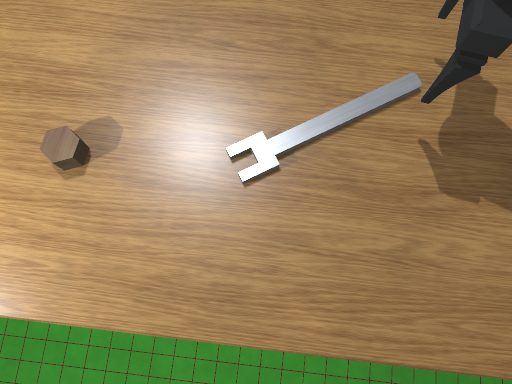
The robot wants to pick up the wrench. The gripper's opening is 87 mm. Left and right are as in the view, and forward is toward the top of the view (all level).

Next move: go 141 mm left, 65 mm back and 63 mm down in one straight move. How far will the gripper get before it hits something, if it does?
About 140 mm
